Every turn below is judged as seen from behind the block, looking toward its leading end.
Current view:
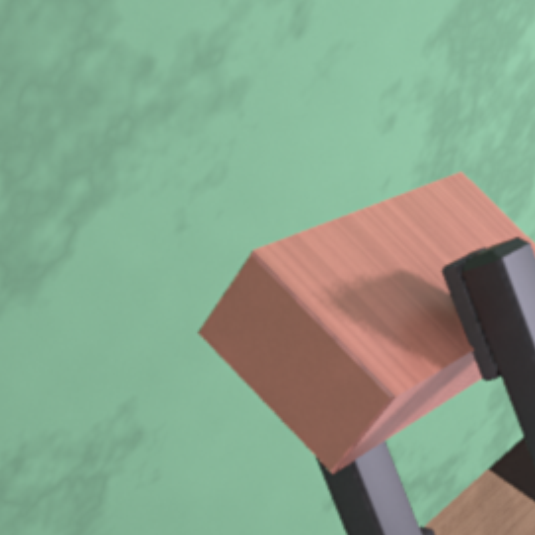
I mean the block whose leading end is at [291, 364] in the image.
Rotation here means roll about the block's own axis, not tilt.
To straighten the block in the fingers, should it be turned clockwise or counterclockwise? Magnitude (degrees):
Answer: counterclockwise, 29°
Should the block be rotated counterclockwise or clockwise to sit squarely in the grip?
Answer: counterclockwise
